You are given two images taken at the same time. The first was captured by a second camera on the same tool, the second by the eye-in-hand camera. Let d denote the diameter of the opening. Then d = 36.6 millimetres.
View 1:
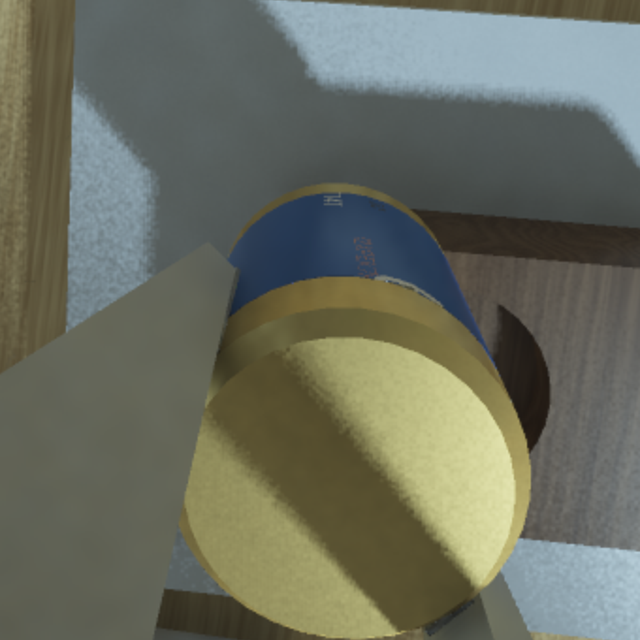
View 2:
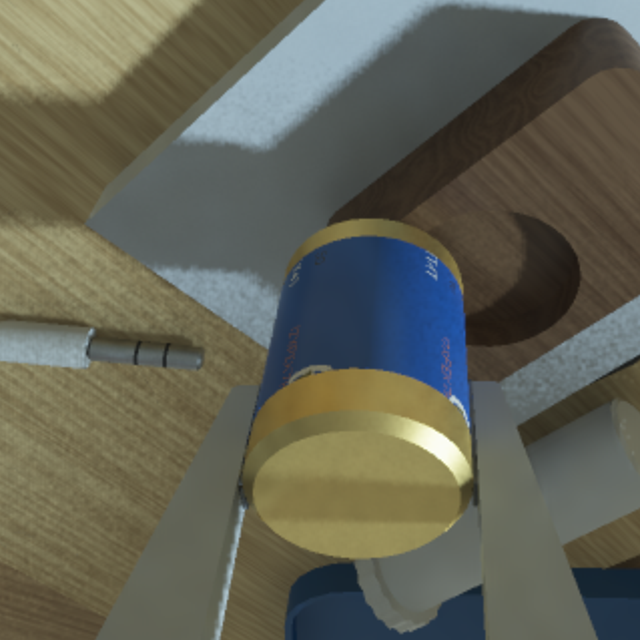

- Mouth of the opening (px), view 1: [433, 394]
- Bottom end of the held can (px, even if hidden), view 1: [335, 288]
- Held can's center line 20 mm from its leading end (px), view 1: [338, 349]
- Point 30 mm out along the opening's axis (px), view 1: [470, 527]
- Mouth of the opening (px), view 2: [490, 282]
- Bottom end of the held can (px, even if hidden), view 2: [374, 282]
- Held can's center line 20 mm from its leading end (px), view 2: [368, 357]
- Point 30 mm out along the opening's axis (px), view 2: [502, 401]
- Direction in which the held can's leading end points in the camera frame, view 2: [-0.01, -0.53, 0.85]
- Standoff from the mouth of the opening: 0.1 mm
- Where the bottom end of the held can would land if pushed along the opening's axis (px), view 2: [374, 281]
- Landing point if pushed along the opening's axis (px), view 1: [335, 288]
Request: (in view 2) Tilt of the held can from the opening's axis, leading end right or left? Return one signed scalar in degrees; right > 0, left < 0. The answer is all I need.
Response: 0
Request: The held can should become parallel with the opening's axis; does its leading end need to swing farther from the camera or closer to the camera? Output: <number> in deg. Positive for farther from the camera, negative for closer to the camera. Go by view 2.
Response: 0
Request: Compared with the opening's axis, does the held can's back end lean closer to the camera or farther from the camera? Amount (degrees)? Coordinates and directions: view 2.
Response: 0°
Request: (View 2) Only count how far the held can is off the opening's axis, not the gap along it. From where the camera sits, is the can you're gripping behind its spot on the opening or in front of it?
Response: In front
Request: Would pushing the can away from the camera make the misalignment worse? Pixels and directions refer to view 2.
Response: No
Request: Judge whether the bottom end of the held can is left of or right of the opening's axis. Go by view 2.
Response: Left
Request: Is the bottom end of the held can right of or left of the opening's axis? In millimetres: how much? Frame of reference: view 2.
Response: 23.5 mm left
